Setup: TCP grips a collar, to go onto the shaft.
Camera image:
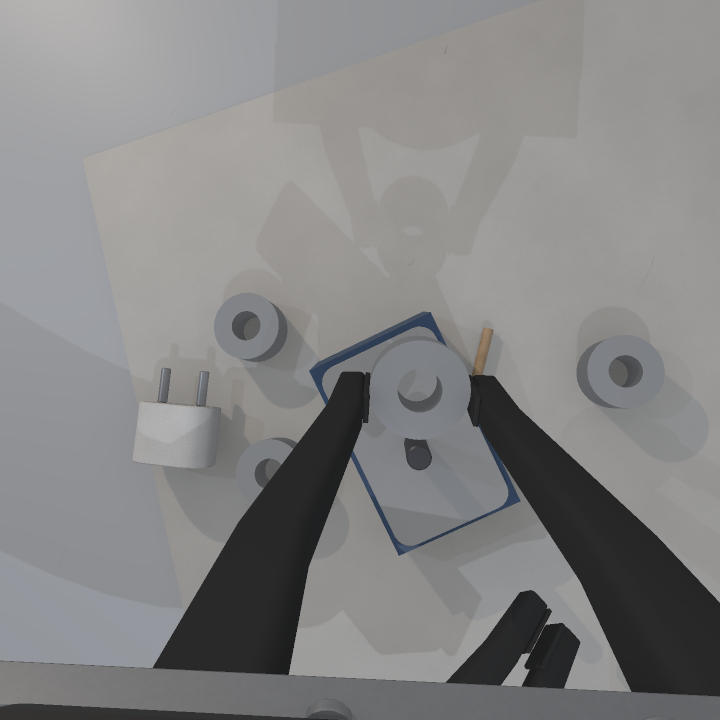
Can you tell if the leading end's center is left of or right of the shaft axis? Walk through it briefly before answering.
Leading end at x=416, y=381, shaft at x=419, y=458
Gap along the axis ≈ 12.3 mm
Pushed straight on, it lands at x=414, y=378
Its miss has a component of 5.4 px left
Scale that way ≈ 2.78 px/mm
Offset = 5.4 / 2.78 = 1.9 mm
=> Left
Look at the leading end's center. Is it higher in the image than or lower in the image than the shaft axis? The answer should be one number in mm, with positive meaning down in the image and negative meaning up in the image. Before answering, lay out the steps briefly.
Leading end at x=416, y=381, shaft at x=419, y=458
Gap along the axis ≈ 12.3 mm
Pushed straight on, it lands at x=414, y=378
Its miss has a component of 80.1 px up in the image
Scale that way ≈ 2.75 px/mm
Offset = 80.1 / 2.75 = 29.1 mm
=> -29.1
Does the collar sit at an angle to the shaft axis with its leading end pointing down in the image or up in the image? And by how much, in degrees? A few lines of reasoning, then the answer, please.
Leading end at x=416, y=381
10 mm back along its center line: x=418, y=386
If it were straight, that would be at x=418, y=384
The difference has a component of 2.5 px down in the image
At about 3.14 px/mm, that's 2.5 / 3.14 = 0.8 mm
Its back end leans asin(0.8 / 10) = 5° that way, so its leading end points up in the image
=> 5° up
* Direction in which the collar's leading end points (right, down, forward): [0.04, -0.14, 0.99]
